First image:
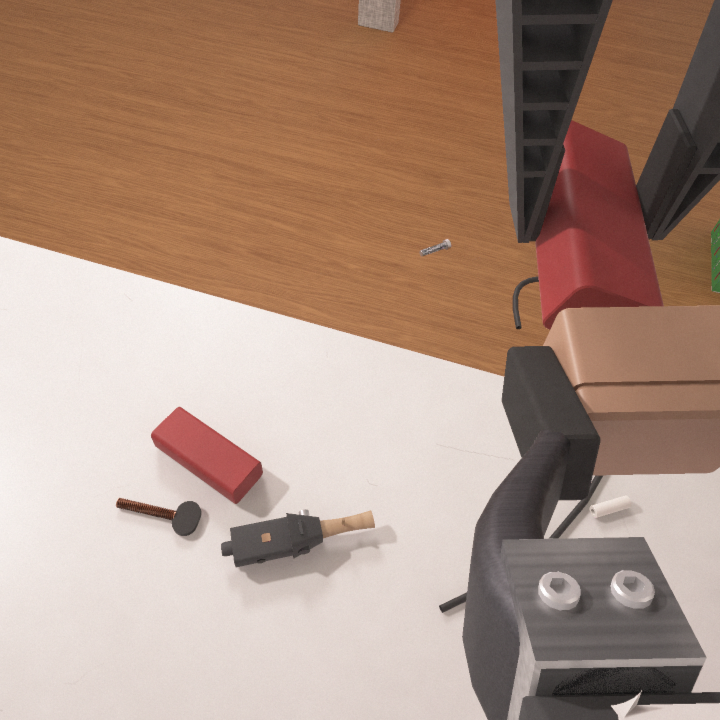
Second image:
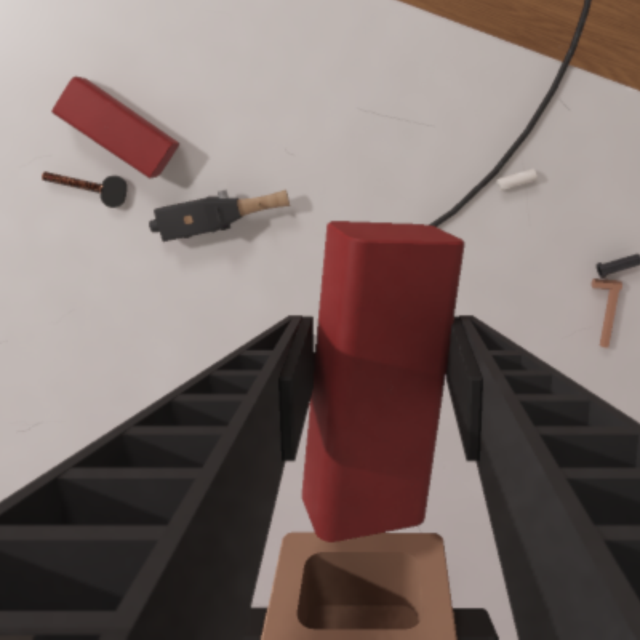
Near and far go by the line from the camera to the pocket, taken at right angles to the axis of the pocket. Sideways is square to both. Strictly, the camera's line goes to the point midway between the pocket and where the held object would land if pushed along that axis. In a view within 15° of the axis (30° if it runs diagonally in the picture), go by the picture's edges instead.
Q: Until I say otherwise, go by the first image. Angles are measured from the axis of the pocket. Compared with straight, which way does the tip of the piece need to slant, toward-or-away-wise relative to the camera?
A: Away from the camera
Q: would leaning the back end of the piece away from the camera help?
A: no
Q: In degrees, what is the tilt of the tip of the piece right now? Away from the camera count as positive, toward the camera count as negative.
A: -7°
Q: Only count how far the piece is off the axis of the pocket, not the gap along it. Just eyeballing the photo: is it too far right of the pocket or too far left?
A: It's too far left.
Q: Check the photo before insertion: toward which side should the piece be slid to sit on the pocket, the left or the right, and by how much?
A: The right, 3.9 mm
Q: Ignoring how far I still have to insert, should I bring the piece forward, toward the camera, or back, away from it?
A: I should bring it forward.
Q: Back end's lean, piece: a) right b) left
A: a
